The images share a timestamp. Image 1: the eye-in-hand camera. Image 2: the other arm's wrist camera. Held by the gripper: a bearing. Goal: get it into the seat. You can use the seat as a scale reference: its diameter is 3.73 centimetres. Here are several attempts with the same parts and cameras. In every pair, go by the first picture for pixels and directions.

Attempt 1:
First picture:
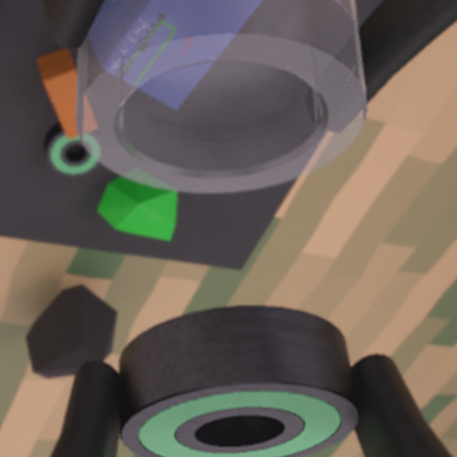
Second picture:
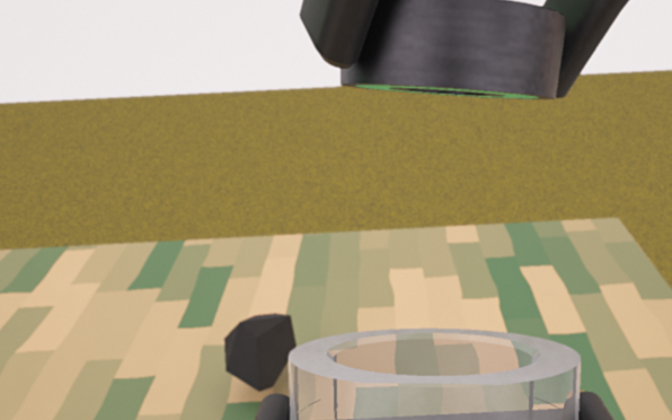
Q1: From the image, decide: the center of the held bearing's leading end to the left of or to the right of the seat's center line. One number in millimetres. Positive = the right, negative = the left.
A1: +0.2
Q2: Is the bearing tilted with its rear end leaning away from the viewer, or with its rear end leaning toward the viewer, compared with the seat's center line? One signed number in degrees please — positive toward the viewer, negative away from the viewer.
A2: +11
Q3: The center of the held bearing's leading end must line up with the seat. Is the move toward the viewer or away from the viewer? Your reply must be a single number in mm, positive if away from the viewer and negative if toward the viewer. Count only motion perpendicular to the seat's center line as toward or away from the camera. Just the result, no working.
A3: +3.9
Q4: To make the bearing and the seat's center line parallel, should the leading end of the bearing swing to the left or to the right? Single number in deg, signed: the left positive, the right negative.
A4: -3

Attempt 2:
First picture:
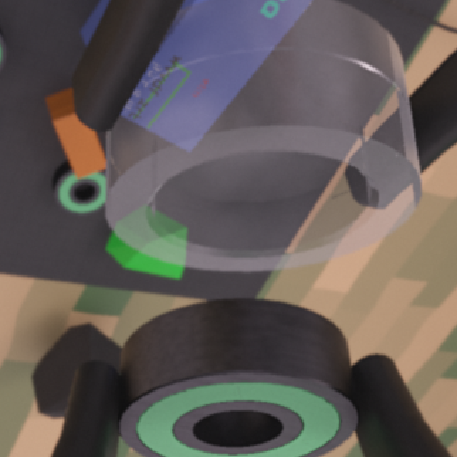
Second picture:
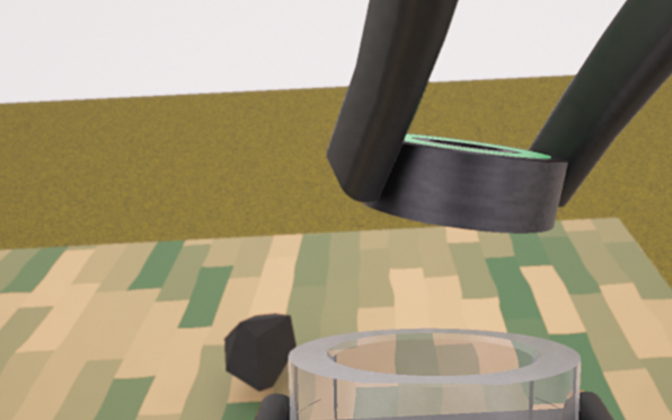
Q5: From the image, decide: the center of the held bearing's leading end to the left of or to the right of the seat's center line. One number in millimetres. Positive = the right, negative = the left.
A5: -5.8
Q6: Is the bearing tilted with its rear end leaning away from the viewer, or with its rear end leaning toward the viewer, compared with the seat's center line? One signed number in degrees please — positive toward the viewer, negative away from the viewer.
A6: +14
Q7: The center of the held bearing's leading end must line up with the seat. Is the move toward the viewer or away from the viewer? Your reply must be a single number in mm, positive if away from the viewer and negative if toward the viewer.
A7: -0.5
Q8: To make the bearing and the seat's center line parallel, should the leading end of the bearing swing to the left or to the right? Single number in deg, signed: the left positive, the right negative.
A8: -1

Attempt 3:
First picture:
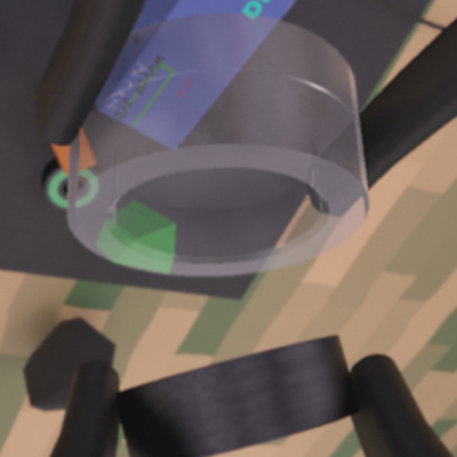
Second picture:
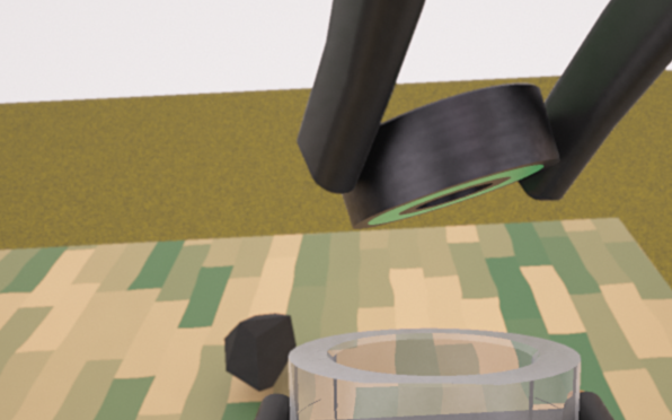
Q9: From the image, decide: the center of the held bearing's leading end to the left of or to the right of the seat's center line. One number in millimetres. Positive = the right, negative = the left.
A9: +0.5
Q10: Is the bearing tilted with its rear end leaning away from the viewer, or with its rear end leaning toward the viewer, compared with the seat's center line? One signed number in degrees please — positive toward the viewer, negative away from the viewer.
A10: -12
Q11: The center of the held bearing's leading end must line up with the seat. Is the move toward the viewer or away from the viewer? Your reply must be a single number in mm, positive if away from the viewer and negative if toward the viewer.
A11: +6.5
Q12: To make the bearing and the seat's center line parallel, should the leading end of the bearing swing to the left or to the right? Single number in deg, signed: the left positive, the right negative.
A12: -13
